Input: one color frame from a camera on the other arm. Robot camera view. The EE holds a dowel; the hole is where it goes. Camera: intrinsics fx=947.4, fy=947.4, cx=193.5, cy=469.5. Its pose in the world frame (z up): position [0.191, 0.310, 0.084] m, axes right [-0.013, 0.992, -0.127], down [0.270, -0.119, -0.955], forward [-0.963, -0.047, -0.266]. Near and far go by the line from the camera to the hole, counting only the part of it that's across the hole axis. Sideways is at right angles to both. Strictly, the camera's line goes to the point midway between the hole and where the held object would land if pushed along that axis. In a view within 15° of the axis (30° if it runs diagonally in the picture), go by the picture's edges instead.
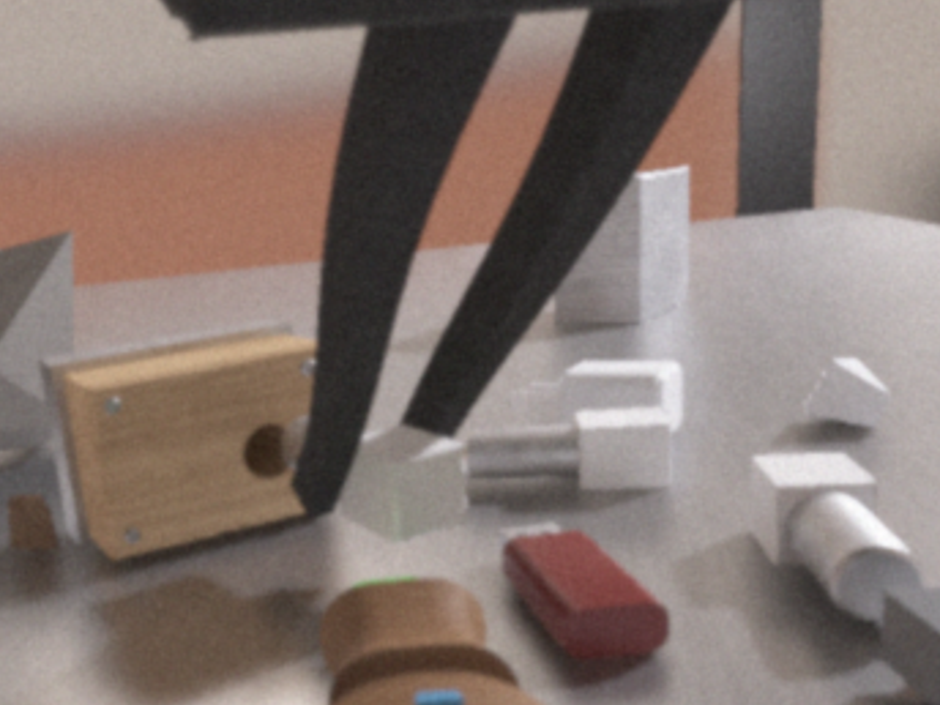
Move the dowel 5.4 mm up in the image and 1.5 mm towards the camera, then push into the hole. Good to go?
Not yet. That move goes the wrong way. Tilt the dowel's back end 3° towards the camera, pivoting on its tip. Shift the dowel 5.4 mm down in the image and 1.5 mm towards the camera. Then guide it straight in.
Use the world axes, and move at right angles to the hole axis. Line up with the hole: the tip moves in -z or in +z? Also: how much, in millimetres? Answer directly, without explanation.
-z, 3.7 mm
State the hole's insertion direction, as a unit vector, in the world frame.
[-0.93, -0.36, 0.00]
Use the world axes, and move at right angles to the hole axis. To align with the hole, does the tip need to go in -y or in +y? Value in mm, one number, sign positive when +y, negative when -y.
-3.9
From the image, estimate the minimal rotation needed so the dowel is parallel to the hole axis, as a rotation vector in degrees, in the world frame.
[1, -1, -3]
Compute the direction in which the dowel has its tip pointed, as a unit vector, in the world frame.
[-0.91, -0.40, 0.03]
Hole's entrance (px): (269, 451)
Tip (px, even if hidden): (303, 443)
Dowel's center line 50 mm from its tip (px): (429, 493)
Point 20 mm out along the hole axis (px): (305, 468)
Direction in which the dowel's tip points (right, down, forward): [-0.39, -0.22, 0.89]
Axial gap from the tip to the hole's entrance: 11.9 mm
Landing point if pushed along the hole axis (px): (282, 434)
